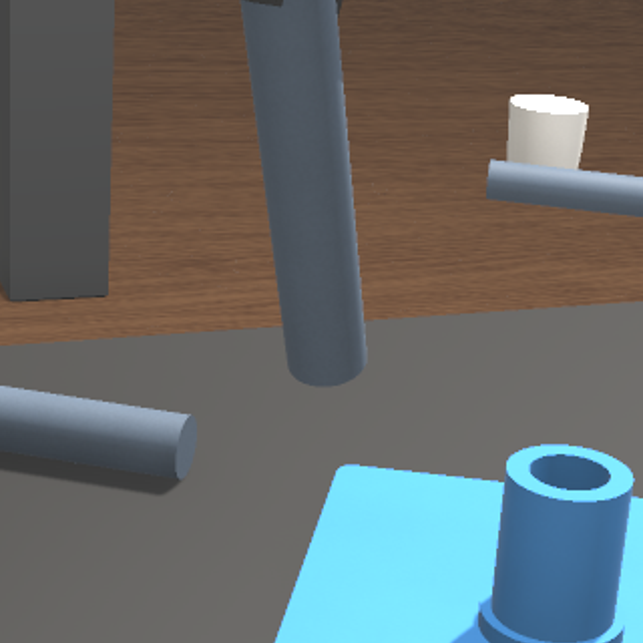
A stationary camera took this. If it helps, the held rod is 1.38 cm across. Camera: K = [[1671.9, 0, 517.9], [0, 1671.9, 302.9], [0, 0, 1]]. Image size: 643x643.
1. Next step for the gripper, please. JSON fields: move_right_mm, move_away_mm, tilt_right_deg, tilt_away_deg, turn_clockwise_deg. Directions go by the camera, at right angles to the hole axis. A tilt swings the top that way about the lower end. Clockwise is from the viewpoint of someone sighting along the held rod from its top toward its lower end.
{"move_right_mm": 43.9, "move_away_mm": -4.7, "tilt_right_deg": 6, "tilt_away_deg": 21, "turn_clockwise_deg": 0}
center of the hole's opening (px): [569, 472]
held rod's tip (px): [327, 360]
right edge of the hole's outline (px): [610, 475]
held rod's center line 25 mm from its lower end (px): [314, 246]
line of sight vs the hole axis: 65°
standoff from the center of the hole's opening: 14.8 mm
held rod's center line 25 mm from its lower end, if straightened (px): [336, 222]
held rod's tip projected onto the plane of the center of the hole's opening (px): [321, 437]
